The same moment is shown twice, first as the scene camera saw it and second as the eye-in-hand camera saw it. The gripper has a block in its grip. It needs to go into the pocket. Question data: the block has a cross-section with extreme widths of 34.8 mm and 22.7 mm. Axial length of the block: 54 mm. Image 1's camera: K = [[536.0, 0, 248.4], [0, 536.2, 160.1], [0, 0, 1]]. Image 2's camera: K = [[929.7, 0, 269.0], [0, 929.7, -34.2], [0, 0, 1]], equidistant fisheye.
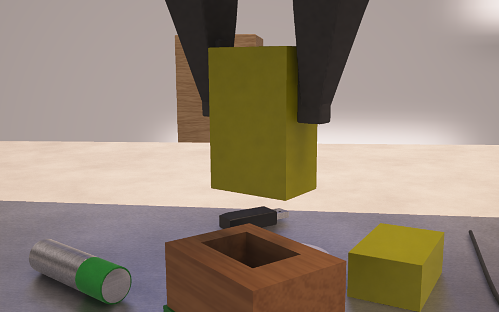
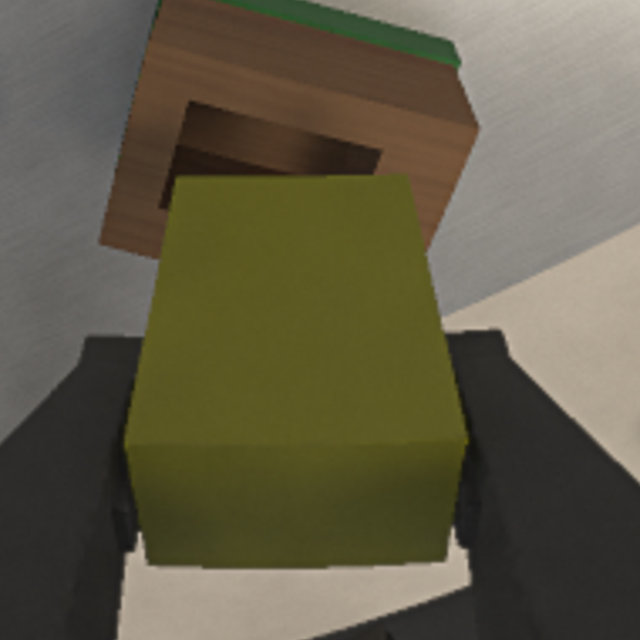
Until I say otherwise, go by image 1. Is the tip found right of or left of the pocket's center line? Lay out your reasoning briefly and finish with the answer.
Tip at [263, 188], pocket at [249, 248]
Gap along the axis ≈ 24.3 mm
Pushed straight in, it lands at [263, 247]
Its miss has a component of 14.3 px right
Scale that way ≈ 2.49 px/mm
Offset = 14.3 / 2.49 = 5.7 mm
Final answer: Right

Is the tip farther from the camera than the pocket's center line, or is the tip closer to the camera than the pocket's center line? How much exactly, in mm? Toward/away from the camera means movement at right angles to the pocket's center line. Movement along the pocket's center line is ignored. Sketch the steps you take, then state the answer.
Image 1: tip at [263, 188], pocket at [249, 248]
Image 2: tip at [292, 238], pocket at [268, 180]
Let g be the gap along the axis, d the offset away from image 1's camera, and s the offset to the right in image 1
s ≈ 5.7 mm
In image 1 it looks 23.1 mm out along the axis: 0.94 g + 0.34 d = 23.1
In image 2 it looks 8.9 mm out along the axis: 0.51 g - 0.68 d - 0.53 s = 8.9
Solving: g = 24.3 mm, d = 0.7 mm
Final answer: 0.7 mm farther

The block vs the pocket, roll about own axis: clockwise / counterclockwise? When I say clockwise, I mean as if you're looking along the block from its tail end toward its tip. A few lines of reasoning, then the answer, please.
Across its tip, its midline runs from [228, 183] to [301, 194]
Matched to the pocket, that would run from [237, 181] to [292, 197]
So it's rolled about 17° counterclockwise
Final answer: Counterclockwise

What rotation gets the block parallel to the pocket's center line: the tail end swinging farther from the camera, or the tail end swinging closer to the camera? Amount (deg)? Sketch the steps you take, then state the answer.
If it were straight, the block would be seen about 77° from end-on
It's seen about 77° from end-on
Its tail end leans 77 - 77 = 0°
Final answer: 0°

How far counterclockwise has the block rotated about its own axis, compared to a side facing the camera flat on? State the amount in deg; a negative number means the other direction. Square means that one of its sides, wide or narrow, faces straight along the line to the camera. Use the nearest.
-34

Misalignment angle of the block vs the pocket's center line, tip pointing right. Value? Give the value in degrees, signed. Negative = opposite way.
0
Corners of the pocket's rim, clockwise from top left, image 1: [200, 242], [246, 231], [301, 254], [252, 268]
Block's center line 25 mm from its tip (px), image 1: [263, 125]
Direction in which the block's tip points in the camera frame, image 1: [0.01, 0.98, 0.18]
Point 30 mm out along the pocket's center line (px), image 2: [265, 280]
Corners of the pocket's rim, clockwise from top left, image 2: [188, 99], [383, 150], [342, 253], [158, 208]
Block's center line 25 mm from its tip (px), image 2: [294, 342]
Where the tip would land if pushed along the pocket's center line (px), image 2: [291, 161]

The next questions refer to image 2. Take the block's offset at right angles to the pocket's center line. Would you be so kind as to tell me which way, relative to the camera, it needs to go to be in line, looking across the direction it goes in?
Away from the camera

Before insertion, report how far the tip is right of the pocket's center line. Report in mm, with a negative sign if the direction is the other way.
4.1

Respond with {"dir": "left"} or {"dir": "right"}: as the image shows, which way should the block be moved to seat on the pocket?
{"dir": "left"}
